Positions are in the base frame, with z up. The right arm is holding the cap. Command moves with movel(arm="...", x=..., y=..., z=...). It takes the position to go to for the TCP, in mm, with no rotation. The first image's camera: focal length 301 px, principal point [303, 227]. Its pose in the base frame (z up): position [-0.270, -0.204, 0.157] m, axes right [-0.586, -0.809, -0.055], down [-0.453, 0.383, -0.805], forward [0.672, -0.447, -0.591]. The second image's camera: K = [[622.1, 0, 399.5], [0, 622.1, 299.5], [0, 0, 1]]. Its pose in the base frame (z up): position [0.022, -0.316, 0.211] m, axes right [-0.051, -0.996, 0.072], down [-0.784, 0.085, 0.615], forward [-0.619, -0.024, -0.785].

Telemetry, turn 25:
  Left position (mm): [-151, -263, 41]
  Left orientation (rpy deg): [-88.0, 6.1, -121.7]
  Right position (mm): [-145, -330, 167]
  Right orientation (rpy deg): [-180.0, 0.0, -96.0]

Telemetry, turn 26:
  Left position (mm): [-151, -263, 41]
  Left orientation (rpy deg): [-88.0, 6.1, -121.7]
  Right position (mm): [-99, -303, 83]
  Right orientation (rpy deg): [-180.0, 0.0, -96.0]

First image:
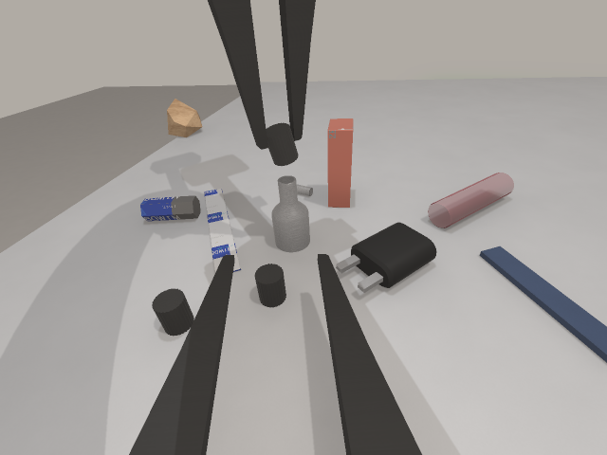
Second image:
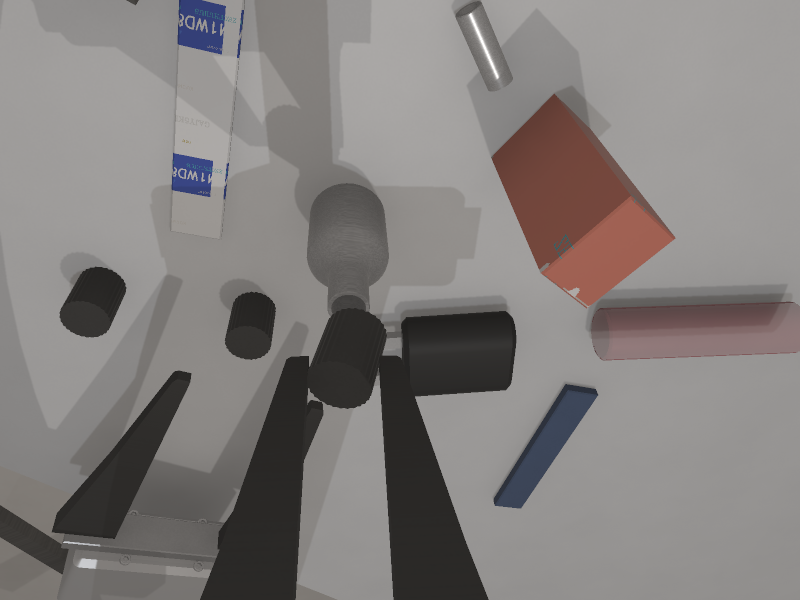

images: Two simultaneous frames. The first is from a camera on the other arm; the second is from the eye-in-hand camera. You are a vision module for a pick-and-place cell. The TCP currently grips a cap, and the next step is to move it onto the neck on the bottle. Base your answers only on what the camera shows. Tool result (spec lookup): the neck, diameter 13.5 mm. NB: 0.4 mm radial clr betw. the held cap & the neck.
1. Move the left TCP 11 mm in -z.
movel(arm="left", x=-151, y=-263, z=30)
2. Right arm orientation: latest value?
[-180.0, 0.0, -96.0]
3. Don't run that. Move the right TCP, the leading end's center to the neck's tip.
movel(arm="right", x=-102, y=-300, z=68)
